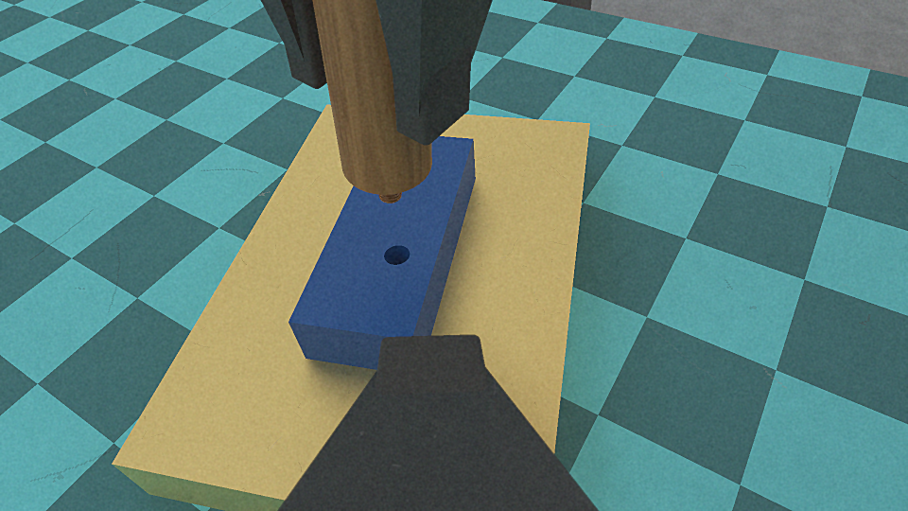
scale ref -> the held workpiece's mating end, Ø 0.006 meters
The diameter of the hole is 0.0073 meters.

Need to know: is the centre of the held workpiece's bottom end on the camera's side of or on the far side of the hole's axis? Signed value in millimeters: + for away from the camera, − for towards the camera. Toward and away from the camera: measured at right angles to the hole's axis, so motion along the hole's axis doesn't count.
1.4
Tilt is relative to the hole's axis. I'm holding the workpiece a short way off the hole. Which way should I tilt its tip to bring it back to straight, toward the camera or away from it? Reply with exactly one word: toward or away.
toward
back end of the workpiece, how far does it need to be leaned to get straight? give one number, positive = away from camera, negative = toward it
+4°
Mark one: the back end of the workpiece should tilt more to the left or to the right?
left
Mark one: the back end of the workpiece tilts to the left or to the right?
right
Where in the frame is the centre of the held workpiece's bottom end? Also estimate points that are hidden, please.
[390, 195]
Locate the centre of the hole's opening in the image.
[397, 254]
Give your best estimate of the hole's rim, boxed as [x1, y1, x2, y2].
[384, 245, 409, 264]
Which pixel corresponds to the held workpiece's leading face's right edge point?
[401, 194]
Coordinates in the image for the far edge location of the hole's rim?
[395, 245]
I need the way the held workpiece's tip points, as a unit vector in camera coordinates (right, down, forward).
[-0.02, 0.62, 0.79]
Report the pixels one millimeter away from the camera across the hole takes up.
2.6
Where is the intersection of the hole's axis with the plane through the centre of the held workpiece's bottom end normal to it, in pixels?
[385, 200]
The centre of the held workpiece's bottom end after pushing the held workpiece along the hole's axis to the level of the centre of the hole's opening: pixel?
[401, 250]
